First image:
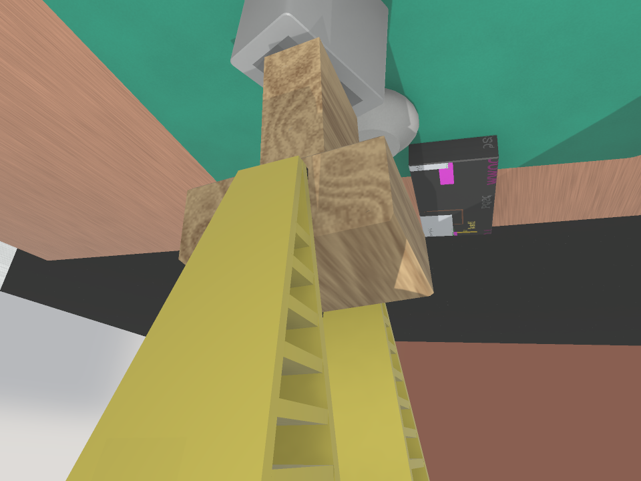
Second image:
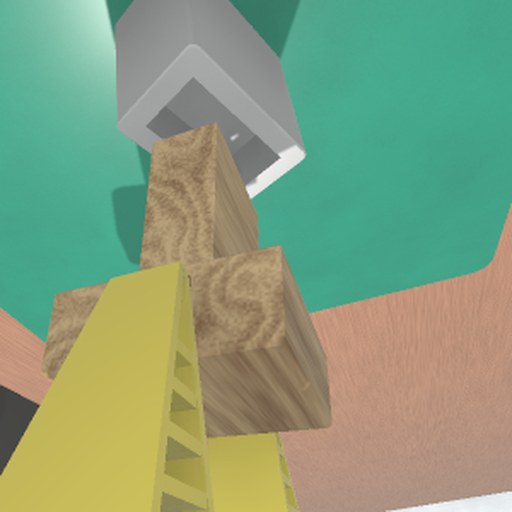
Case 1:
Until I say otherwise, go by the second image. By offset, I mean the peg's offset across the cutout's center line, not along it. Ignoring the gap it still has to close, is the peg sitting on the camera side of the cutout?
No
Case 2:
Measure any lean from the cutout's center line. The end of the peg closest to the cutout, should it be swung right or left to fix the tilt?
It should be swung left.
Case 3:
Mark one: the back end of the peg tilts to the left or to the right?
left
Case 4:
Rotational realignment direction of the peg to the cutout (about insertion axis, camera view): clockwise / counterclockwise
counterclockwise
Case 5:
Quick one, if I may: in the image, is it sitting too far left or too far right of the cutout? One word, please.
left
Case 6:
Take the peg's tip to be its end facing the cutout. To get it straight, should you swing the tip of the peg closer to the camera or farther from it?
farther
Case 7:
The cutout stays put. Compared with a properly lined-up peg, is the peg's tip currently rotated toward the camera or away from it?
The tip is rotated 2° toward the camera.
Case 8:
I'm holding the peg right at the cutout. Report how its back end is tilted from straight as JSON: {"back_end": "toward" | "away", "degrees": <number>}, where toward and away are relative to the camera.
{"back_end": "away", "degrees": 2}
